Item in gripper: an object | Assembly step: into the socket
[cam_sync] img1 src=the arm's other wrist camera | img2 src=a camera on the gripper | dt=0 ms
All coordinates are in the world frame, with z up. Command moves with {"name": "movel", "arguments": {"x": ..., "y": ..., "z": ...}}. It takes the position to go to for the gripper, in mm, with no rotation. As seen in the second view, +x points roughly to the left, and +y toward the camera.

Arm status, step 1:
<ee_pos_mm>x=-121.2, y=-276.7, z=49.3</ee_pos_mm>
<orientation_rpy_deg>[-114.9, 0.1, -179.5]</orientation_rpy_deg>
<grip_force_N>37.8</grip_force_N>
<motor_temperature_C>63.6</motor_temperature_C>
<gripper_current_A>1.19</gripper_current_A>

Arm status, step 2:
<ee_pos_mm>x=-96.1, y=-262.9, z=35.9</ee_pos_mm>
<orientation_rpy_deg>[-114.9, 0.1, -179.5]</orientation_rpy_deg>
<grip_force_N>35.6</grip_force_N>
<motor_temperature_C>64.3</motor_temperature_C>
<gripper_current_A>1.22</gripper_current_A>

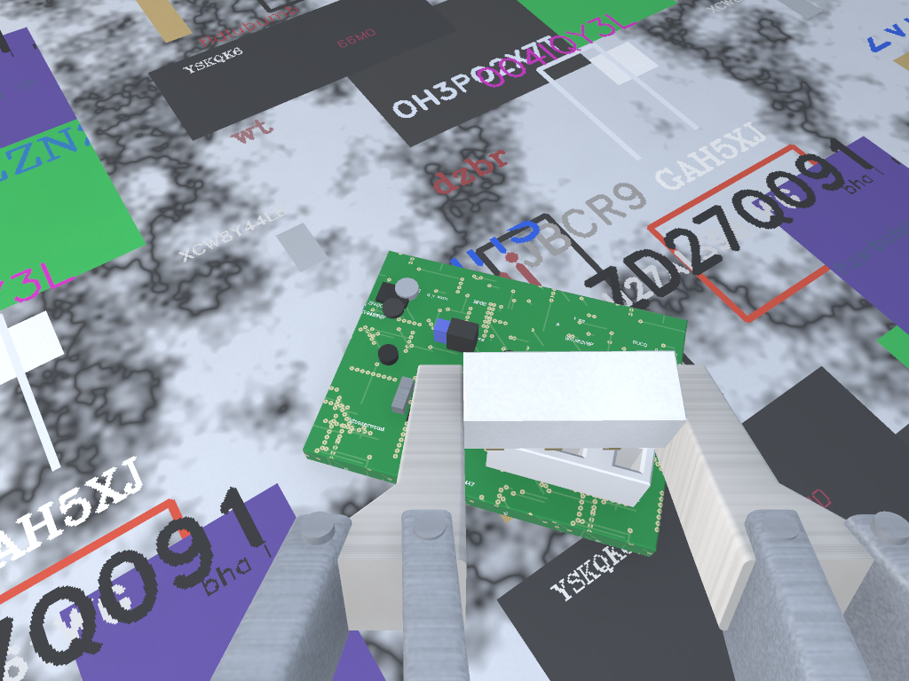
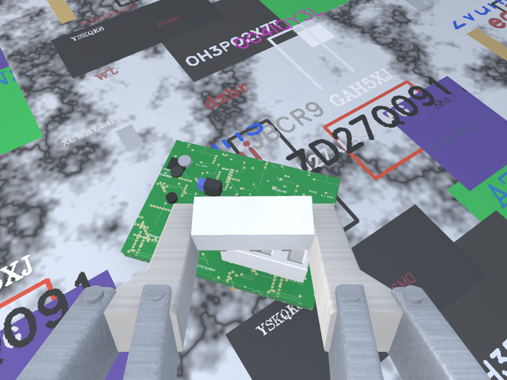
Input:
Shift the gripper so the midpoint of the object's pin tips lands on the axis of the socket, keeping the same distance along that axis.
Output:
{"name": "movel", "arguments": {"x": -100.6, "y": -263.8, "z": 35.9}}

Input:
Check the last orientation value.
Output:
[-114.9, 0.1, -179.5]
